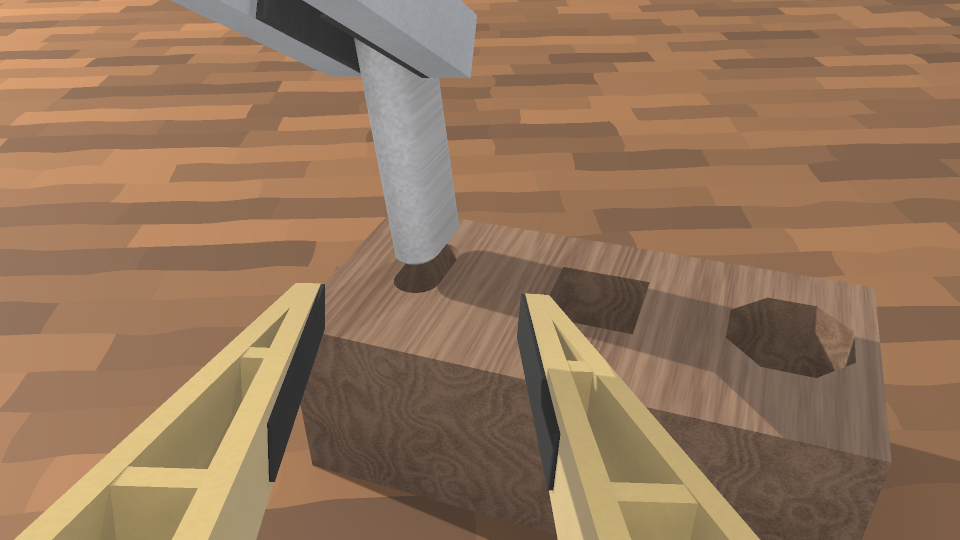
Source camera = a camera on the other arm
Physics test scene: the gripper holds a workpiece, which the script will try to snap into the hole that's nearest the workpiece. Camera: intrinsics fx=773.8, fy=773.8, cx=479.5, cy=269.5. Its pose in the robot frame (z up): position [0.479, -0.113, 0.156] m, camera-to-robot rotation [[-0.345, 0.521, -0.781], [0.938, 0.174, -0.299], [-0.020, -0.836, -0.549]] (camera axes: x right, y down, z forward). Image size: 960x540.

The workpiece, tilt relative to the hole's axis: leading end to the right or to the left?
Right
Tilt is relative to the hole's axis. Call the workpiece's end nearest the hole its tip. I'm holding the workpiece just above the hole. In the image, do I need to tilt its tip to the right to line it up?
No
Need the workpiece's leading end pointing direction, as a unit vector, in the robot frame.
[0.00, 0.09, -1.00]
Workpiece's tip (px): (428, 242)
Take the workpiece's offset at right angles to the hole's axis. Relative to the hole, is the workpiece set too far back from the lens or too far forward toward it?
Too far back from the lens, 1.3 mm.
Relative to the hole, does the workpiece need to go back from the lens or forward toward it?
Forward toward the lens, 1.3 mm.
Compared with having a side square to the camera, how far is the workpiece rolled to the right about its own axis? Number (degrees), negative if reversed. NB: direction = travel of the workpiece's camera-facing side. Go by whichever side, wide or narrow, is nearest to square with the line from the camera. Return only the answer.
-29
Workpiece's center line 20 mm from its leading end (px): (416, 170)
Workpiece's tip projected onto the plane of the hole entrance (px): (430, 263)
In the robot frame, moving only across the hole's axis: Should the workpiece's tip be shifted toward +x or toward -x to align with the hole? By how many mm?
1.5 mm +x
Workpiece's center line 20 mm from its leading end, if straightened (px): (423, 171)
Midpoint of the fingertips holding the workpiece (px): (401, 47)
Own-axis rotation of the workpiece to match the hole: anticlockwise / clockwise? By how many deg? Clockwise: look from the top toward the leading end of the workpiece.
1 deg anticlockwise
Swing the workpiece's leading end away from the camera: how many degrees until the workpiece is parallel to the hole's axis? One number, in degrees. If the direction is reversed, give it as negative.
2
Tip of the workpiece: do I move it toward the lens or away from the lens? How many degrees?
Away from the lens, 2°
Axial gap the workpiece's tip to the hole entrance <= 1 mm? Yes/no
No
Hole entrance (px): (427, 266)
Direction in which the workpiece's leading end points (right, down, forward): [0.11, 0.85, 0.52]
